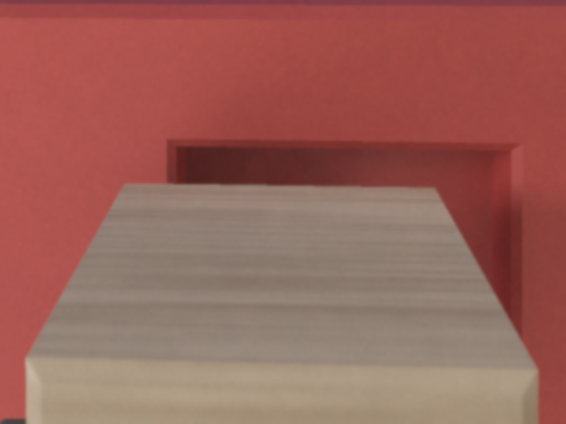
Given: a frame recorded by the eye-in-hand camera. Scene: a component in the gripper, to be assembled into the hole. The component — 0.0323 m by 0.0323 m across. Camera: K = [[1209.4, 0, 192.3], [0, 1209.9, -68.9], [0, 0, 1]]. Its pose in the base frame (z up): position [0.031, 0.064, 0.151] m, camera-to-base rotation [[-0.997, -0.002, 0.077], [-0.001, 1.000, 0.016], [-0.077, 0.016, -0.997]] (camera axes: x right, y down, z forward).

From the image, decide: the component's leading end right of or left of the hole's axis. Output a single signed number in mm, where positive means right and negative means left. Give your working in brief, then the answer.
Tip at (278, 335), hole at (342, 316)
Gap along the axis ≈ 5.9 mm
Pushed straight in, it lands at (278, 317)
Its miss has a component of 63.9 px left
Scale that way ≈ 9.1 px/mm
Offset = 63.9 / 9.1 = 7.0 mm
Final answer: -7.0
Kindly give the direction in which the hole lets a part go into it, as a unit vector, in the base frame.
[0.00, 0.00, -1.00]
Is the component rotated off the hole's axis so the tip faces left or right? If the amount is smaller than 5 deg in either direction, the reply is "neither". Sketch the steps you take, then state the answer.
Tip at (278, 335)
20 mm back along its center line: (278, 413)
If it were straight, that would be at (276, 413)
The difference has a component of 1.6 px right
At about 11.23 px/mm, that's 1.6 / 11.23 = 0.1 mm
Its rear end leans asin(0.1 / 20) = 0° that way
Final answer: neither
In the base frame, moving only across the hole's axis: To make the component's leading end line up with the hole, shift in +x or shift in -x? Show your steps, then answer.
Move right ≈ 7.0 mm, along [-1.00, -0.06, 0.00]
Move away from the camera ≈ 0.2 mm, along [-0.06, 1.00, 0.00]
x: 7.0 × -1.0 + 0.2 × -0.06 = -7.0 mm
Final answer: -x
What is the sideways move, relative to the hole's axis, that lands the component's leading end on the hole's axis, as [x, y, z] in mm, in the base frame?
[-7.0, -0.2, 0.0]
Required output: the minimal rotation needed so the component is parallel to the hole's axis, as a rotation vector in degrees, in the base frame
[0, 0, 0]
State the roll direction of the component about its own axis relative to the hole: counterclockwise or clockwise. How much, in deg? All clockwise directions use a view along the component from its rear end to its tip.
0 deg
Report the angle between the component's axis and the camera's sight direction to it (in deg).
19
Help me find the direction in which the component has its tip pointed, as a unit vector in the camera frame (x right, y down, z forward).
[0.07, -0.02, 1.00]
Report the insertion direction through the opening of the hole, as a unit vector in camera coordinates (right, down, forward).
[0.08, -0.02, 1.00]
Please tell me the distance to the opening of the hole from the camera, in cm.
14.1 cm
